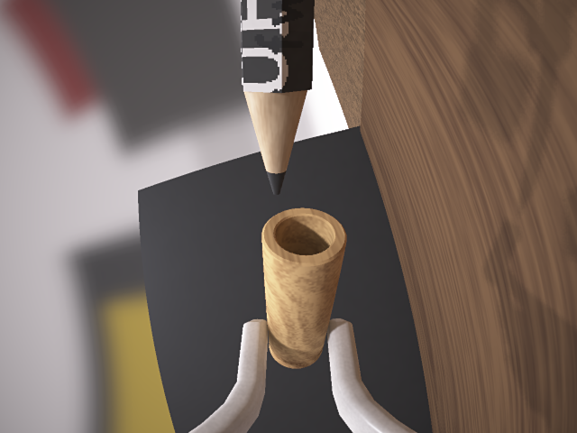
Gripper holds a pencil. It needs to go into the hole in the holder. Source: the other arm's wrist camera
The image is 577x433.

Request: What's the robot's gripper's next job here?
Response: Tilt the pencil's rear end 7 deg toward the viewer, pivoting on its leading end. Shift the pencil 4.8 mm to the right and 3.6 mm away from the viewer. Then slide it straight in.
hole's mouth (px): (304, 232)
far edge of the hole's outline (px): (304, 214)
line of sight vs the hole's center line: 48 deg
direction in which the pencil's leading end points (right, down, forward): [-0.01, 0.85, 0.53]
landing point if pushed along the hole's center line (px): (277, 245)
